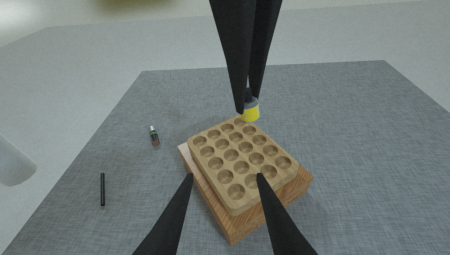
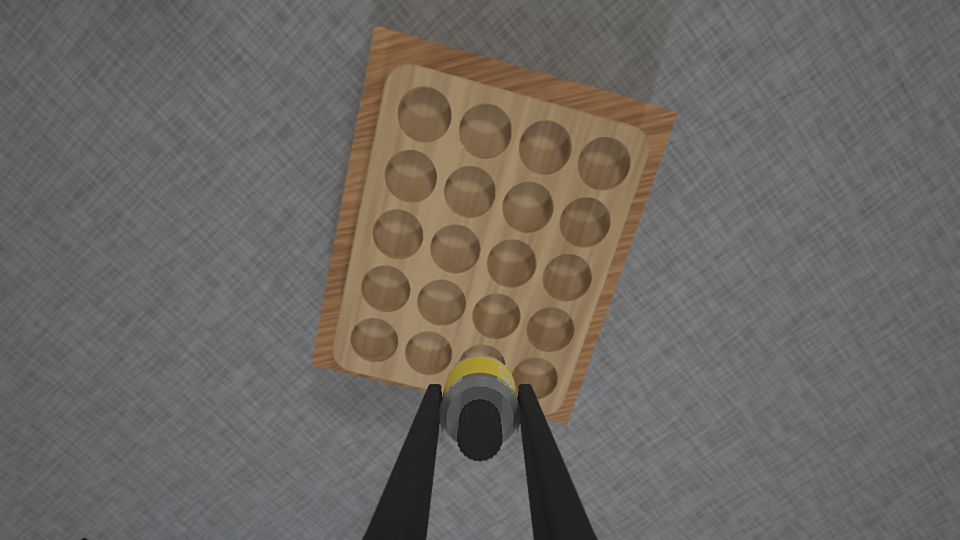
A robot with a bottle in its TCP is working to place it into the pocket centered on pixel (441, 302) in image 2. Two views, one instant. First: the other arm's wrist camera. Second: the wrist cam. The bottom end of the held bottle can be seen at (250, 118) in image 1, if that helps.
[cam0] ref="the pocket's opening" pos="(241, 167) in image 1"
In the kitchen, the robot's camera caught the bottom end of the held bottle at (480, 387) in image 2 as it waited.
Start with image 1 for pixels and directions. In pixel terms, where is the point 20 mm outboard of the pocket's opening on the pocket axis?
(241, 158)
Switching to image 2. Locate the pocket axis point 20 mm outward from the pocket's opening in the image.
(437, 318)
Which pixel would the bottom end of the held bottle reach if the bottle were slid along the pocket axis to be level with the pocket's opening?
(480, 304)
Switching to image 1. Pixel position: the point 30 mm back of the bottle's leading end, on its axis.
(247, 95)
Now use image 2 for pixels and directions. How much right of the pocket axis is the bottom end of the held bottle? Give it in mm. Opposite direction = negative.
17.6
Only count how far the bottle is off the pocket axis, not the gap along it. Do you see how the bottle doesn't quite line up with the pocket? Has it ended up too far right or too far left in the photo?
It's ended up too far right.
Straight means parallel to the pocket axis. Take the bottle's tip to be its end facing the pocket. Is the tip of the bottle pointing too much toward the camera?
No
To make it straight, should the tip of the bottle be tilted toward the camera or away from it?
The tip should be tilted 10° toward the camera.
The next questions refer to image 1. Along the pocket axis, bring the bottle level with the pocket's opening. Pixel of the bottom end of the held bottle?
(249, 159)
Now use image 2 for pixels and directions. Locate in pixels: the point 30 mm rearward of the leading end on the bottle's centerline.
(479, 427)
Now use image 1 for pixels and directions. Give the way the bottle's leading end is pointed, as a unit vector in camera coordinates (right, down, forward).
[0.21, 0.79, 0.58]
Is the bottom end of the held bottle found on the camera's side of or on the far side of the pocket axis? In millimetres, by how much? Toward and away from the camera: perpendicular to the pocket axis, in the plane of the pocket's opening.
far side, 13.1 mm
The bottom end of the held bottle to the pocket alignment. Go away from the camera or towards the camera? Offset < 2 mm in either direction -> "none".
towards
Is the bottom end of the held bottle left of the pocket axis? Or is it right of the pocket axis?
right
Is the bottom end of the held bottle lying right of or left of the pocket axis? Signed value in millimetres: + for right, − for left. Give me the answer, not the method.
11.8
